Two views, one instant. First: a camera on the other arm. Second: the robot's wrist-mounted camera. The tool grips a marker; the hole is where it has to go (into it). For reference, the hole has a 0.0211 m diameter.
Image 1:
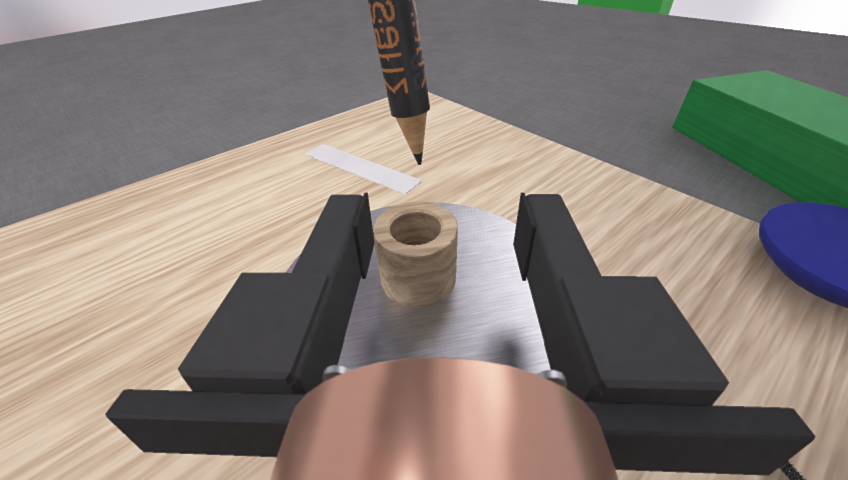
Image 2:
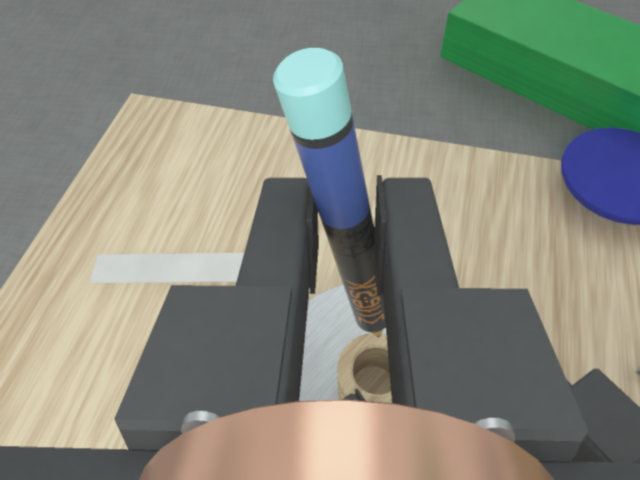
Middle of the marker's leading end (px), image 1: (419, 164)
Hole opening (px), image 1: (415, 226)
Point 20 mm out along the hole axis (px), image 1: (412, 184)
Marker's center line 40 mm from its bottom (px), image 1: (398, 44)
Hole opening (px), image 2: (376, 369)
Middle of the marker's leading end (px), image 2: (378, 336)
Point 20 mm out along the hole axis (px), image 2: (379, 354)
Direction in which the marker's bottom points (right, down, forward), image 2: [0.20, 0.54, 0.82]
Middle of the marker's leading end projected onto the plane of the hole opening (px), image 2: (375, 357)
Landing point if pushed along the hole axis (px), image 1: (422, 218)
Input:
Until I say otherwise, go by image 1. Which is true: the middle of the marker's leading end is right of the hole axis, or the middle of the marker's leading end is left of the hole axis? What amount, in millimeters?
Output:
Right, 3.1 mm
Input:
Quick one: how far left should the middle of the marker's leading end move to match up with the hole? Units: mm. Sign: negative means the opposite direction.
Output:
3.1
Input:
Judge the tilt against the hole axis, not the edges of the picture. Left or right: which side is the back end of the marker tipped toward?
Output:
Left
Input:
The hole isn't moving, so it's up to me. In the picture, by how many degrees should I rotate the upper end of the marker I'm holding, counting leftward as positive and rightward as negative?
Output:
-7°
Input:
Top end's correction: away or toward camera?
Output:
toward
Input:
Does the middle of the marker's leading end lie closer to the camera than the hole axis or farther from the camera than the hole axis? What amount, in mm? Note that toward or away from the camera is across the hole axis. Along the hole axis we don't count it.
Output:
Farther, 4.5 mm
